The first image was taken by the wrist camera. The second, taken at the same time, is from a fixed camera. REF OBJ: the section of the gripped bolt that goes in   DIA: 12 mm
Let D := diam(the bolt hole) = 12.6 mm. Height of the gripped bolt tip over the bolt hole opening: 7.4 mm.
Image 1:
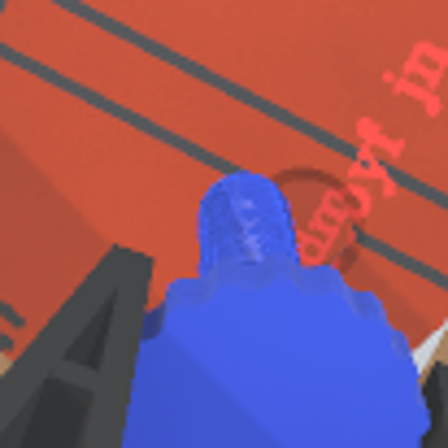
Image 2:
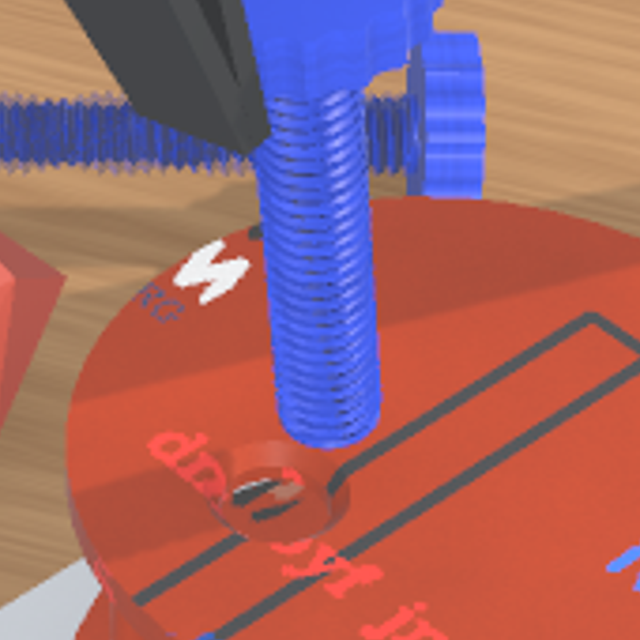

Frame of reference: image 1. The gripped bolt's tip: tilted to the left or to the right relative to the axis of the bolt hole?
Left
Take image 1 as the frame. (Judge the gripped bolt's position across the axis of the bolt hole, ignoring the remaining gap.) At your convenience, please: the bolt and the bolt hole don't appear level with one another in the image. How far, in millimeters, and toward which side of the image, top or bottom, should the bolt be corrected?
Toward the bottom, 3.4 mm
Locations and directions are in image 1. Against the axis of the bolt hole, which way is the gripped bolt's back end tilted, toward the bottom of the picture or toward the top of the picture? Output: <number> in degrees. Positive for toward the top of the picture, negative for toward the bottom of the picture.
-4
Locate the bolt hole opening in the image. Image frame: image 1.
(303, 228)
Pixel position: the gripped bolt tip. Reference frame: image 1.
(244, 214)
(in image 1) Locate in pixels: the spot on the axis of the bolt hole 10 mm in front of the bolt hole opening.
(297, 245)
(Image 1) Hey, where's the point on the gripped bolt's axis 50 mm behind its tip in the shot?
(258, 349)
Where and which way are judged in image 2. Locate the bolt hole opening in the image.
(277, 491)
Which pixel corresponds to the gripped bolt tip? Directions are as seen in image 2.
(329, 411)
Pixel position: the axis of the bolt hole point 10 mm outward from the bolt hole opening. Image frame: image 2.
(281, 426)
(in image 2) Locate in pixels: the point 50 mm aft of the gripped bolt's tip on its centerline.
(306, 96)
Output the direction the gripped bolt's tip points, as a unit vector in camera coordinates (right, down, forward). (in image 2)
[0.09, 0.64, 0.76]
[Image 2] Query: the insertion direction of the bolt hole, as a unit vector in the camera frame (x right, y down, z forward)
[-0.03, 0.73, 0.69]
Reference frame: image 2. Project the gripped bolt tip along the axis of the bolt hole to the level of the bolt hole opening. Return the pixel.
(325, 459)
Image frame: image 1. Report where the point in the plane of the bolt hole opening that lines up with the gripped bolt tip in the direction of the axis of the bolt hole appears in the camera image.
(250, 203)
